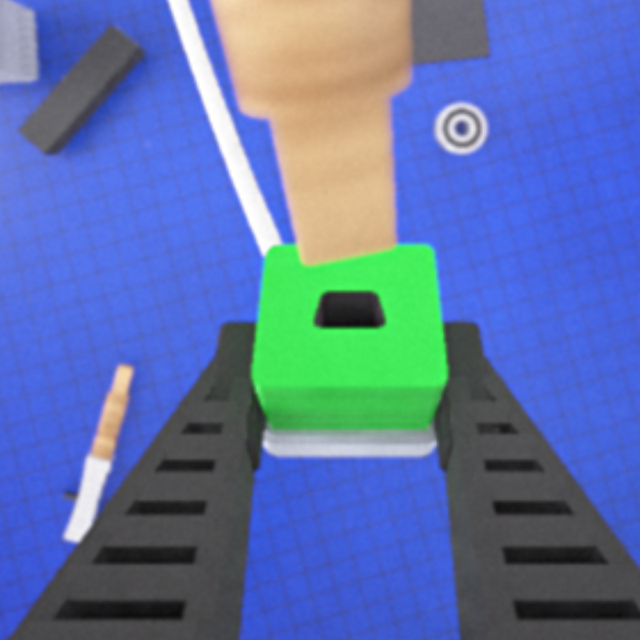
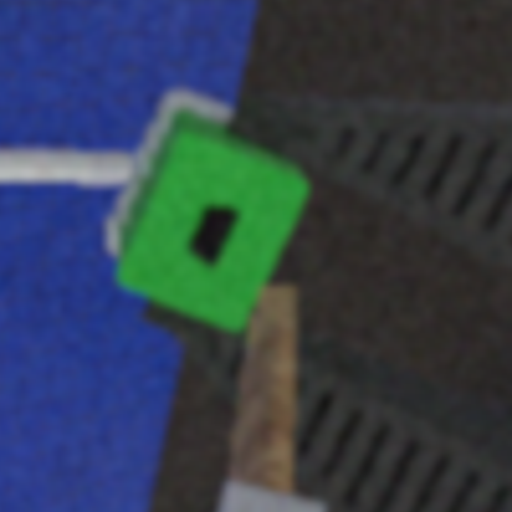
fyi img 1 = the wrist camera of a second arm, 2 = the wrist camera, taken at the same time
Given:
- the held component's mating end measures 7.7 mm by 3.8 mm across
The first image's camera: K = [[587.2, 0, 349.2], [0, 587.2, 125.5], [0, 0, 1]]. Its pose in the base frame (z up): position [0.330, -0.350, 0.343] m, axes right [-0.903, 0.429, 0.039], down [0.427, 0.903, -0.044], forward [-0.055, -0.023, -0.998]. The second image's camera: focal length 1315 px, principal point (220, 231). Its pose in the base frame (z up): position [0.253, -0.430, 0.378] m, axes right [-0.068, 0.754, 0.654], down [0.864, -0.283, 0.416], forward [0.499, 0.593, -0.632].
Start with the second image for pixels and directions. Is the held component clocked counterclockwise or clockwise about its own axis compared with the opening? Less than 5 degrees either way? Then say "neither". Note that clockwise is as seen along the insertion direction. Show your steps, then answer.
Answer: Across its tip, its midline runs from (253, 311) to (287, 319)
Matched to the opening, that would run from (254, 308) to (286, 322)
So it's rolled about 11° counterclockwise
Answer: Counterclockwise
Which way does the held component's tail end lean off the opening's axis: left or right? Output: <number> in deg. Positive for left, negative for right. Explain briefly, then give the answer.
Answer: Tip at (270, 315)
30 mm back along its center line: (262, 438)
If it were straight, that would be at (308, 430)
The difference has a component of 46.6 px left
At about 11.43 px/mm, that's 46.6 / 11.43 = 4.1 mm
Its tail end leans asin(4.1 / 30) = 8° that way, so its tip points right
Answer: 8
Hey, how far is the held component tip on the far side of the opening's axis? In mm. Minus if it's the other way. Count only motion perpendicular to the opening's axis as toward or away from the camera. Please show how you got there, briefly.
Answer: The second image: tip at (270, 315), opening at (212, 233)
The first image: tip at (346, 239), opening at (349, 309)
Let g be the gap along the axis, d the offset away from the second image's camera, and s the offset to the right in the second image
s ≈ 3.9 mm
In the second image it looks 10.2 mm out along the axis: 0.28 g + 0.96 d - 0.04 s = 10.2
In the first image it looks 5.5 mm out along the axis: 0.42 g - 0.58 d - 0.69 s = 5.5
Solving: g = 24.5 mm, d = 3.6 mm
Answer: 3.6
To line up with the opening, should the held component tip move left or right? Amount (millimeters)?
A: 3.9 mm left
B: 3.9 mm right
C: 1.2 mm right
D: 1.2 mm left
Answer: A
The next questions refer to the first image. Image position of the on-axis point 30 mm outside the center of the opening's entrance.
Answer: (349, 146)
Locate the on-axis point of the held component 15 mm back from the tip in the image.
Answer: (327, 97)
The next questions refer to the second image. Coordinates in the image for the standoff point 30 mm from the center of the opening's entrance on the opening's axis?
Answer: (232, 312)
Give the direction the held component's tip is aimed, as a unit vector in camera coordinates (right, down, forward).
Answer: [0.06, -0.30, 0.95]
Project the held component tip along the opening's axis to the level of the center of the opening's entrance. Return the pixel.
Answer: (249, 251)
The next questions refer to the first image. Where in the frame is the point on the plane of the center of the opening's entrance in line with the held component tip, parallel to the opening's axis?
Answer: (347, 353)
